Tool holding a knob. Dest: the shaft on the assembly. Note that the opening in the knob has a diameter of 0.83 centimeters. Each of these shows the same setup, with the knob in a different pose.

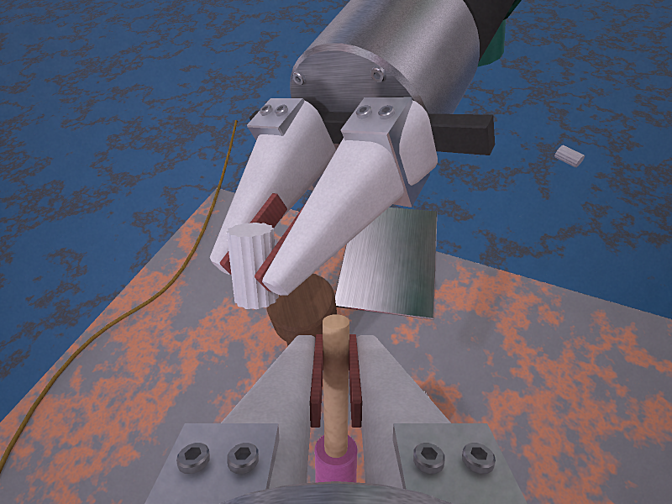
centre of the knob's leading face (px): [256, 298]
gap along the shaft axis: 0.8 mm

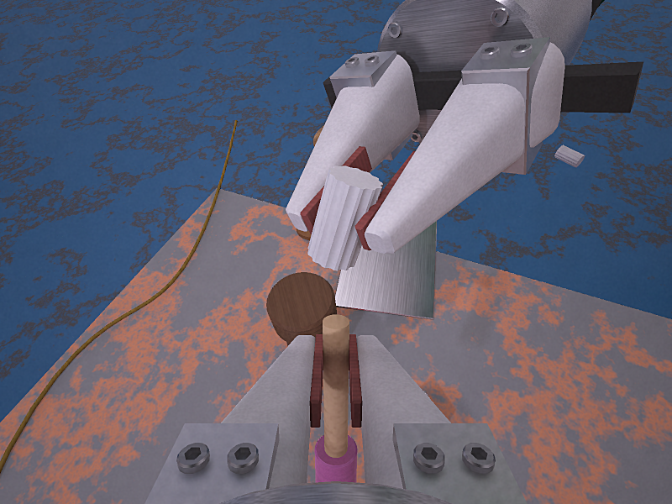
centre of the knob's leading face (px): [331, 255]
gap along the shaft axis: 20.7 mm

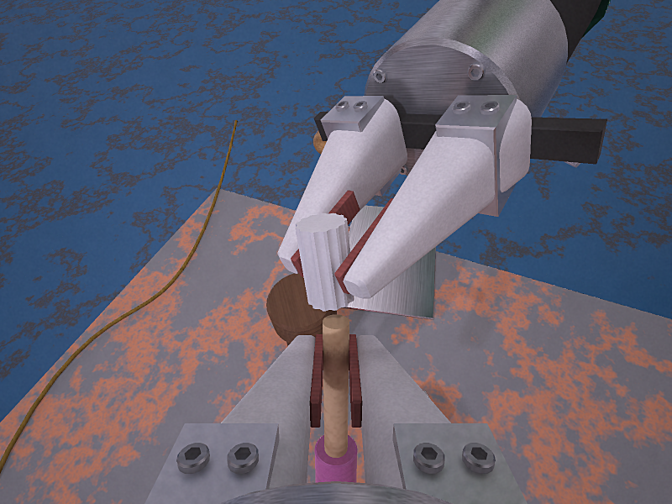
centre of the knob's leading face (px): [331, 297]
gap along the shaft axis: 7.1 mm

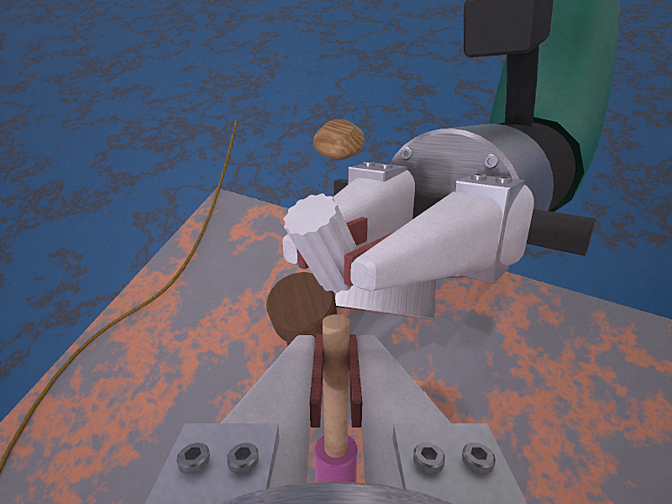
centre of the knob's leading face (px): [341, 272]
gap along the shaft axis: 15.3 mm

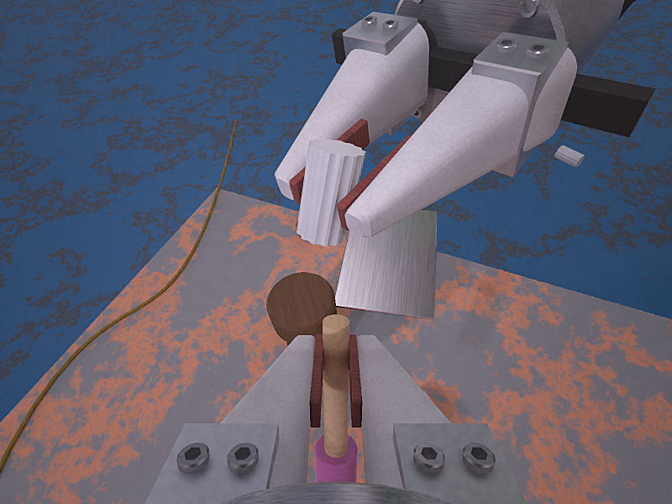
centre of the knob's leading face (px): [321, 233]
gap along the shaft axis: 27.2 mm

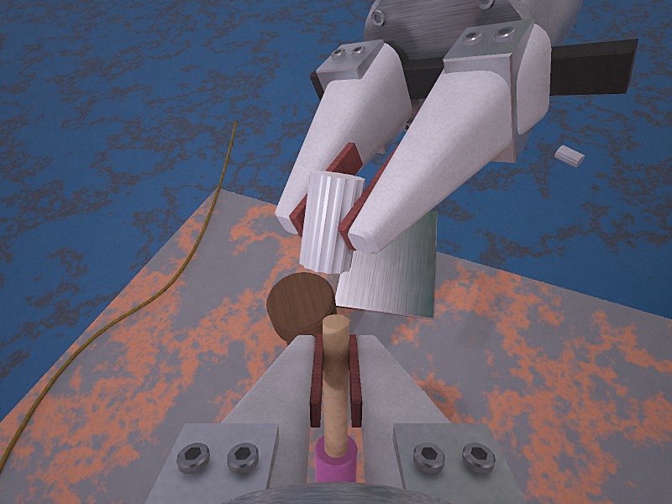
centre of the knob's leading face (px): [324, 264]
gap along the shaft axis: 20.2 mm

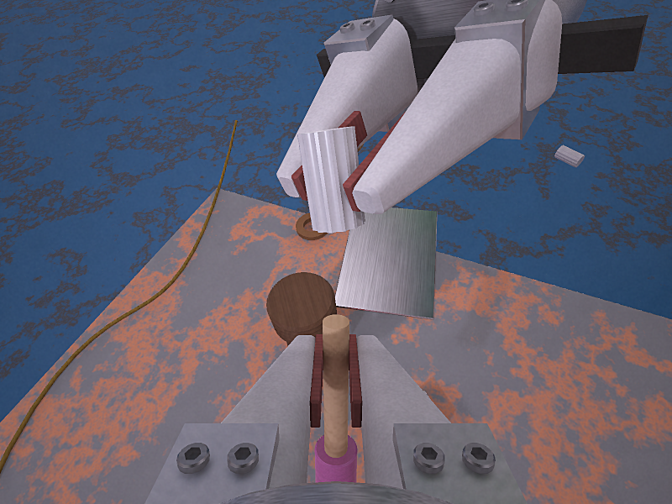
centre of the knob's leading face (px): [338, 224]
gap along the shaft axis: 30.7 mm
